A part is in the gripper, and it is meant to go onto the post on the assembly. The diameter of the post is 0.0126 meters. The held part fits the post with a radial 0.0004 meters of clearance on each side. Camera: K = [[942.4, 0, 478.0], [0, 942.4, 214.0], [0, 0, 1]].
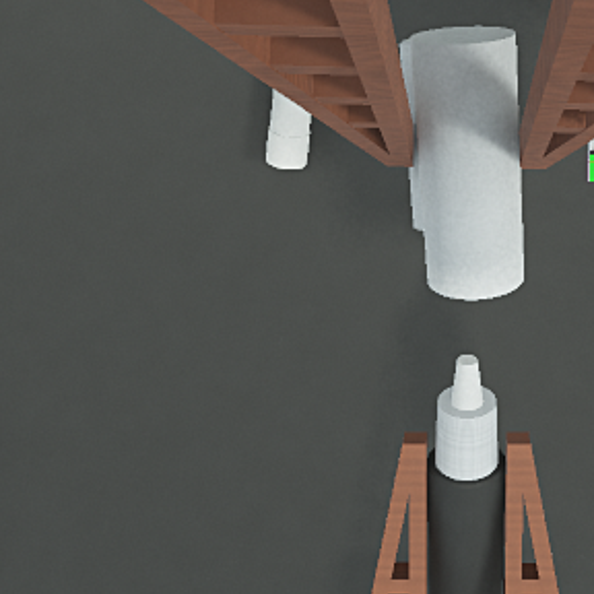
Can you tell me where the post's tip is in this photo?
x=467, y=359
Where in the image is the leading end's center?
x=475, y=279
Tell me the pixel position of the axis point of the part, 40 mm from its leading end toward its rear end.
x=463, y=52
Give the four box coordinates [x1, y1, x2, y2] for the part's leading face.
[427, 260, 523, 300]
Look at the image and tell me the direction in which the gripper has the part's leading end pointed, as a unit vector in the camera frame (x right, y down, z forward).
[0.05, 0.94, 0.35]
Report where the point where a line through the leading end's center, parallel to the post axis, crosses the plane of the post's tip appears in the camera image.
x=474, y=373
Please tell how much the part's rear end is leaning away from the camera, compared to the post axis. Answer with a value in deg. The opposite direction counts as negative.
4
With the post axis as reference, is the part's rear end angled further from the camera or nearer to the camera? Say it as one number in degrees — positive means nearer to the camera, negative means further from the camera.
-4
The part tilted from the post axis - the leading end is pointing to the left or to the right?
right
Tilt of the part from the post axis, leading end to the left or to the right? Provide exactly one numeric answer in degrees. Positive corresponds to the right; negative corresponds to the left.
3
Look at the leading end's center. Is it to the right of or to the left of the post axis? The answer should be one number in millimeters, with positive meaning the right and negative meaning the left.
1
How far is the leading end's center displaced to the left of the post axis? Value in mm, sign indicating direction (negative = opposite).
-1
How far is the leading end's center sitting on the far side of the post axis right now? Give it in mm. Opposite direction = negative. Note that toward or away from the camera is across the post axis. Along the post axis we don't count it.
-5
